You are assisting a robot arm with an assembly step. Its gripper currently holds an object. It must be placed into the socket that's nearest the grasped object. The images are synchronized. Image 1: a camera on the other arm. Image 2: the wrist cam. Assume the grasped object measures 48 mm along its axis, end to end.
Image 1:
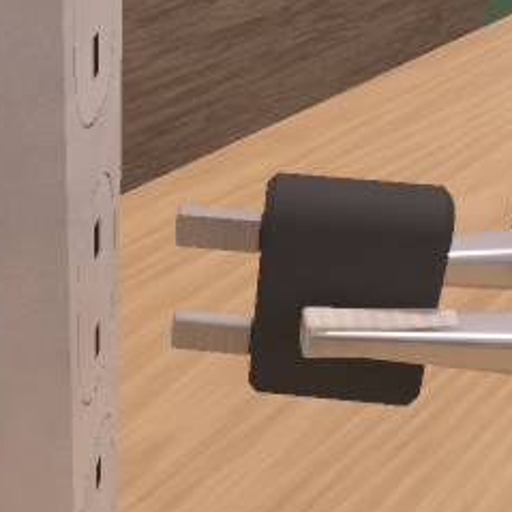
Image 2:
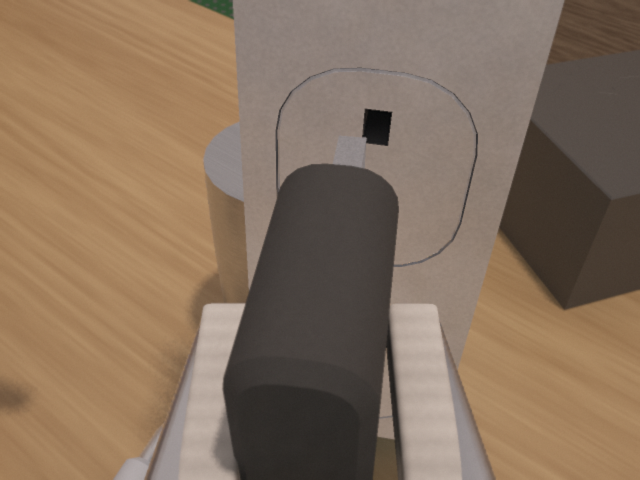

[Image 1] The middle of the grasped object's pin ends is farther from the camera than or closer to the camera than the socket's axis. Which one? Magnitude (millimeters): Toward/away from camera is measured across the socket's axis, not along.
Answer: Closer, 4.3 mm
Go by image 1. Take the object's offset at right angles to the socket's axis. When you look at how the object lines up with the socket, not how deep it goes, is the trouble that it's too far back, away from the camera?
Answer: No
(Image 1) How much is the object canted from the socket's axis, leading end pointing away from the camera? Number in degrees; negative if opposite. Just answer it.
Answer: -1
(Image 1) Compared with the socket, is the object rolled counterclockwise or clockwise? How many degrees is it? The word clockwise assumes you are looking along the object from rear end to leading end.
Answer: Counterclockwise, 2 degrees
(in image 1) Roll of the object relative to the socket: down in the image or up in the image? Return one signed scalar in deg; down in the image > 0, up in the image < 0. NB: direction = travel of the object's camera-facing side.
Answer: 2
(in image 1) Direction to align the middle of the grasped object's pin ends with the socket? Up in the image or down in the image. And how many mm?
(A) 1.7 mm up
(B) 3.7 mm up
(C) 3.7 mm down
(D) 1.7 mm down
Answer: C
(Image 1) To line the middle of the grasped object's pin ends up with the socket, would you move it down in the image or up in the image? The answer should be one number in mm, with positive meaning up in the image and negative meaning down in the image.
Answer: -3.7
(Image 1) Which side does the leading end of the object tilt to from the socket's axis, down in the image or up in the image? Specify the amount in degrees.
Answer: Down, 1 degree
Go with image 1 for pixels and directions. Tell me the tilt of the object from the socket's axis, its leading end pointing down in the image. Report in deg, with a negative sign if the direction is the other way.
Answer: 1
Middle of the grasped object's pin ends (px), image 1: (174, 278)
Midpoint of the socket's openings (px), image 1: (97, 290)
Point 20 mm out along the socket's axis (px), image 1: (199, 301)
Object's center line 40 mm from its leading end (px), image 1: (389, 298)
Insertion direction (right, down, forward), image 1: [-0.99, -0.11, 0.09]
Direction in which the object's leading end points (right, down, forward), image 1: [-0.99, -0.10, 0.07]
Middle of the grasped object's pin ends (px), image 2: (350, 208)
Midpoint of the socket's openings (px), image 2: (371, 178)
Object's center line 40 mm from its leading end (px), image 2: (311, 428)
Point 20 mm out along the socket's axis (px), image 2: (357, 255)
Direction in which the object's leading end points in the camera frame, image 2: [0.14, -0.68, 0.72]
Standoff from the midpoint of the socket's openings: 15.2 mm
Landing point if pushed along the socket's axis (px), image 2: (361, 153)
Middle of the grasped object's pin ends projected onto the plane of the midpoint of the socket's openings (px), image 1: (95, 271)
